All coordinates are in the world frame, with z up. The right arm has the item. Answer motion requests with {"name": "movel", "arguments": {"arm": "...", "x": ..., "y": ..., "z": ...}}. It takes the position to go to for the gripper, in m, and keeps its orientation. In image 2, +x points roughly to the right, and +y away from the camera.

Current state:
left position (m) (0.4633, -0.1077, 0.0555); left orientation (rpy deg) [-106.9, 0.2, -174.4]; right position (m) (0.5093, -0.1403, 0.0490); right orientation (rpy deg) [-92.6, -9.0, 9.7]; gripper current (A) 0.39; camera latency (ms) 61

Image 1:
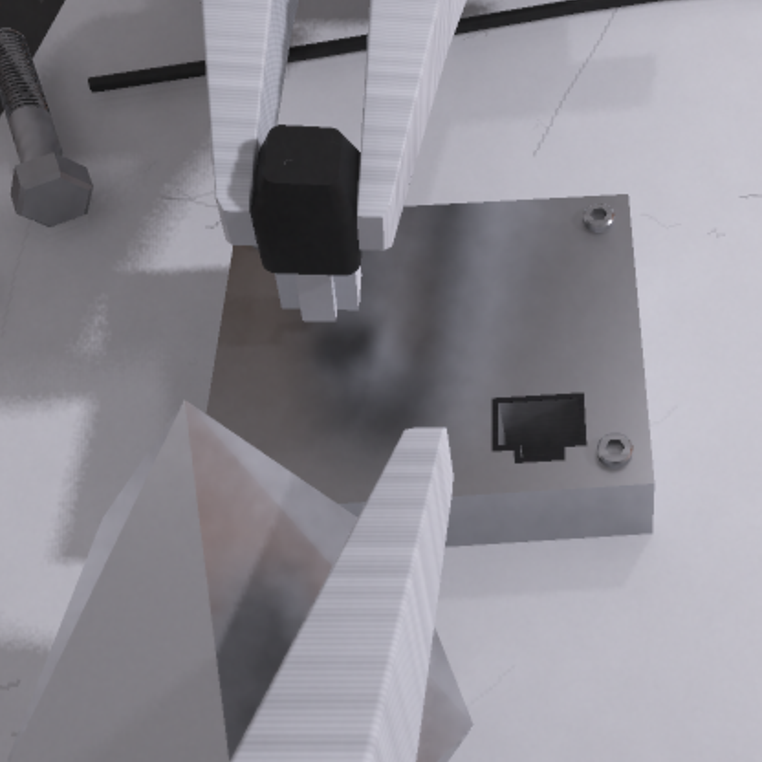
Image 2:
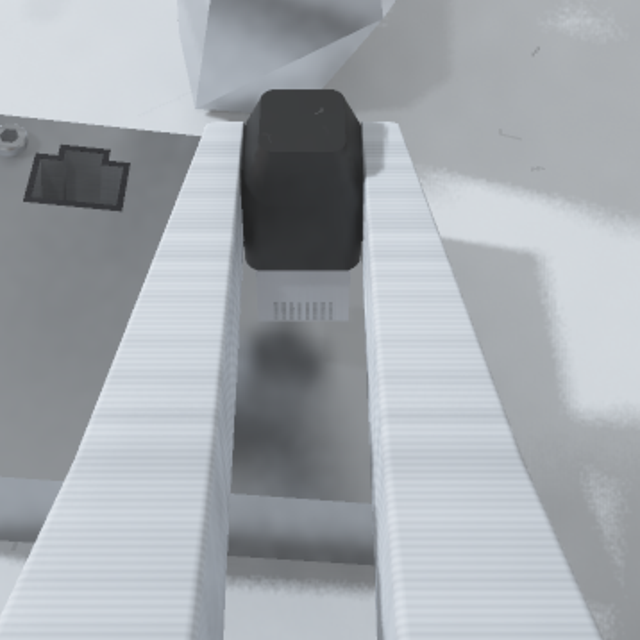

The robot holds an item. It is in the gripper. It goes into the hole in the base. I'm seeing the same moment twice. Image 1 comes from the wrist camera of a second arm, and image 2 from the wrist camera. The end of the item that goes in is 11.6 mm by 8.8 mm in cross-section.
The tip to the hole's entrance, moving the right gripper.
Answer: {"name": "movel", "arguments": {"arm": "right", "x": 0.4733, "y": -0.1246, "z": 0.0418}}

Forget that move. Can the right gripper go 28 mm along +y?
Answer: {"name": "movel", "arguments": {"arm": "right", "x": 0.5093, "y": -0.1123, "z": 0.0490}}
